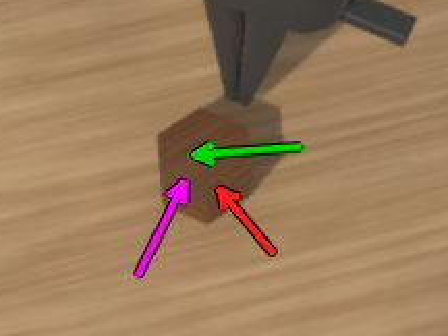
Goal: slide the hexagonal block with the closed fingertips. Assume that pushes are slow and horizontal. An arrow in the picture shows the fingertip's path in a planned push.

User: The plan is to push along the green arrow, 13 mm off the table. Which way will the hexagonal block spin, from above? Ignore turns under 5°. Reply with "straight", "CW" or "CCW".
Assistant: CCW
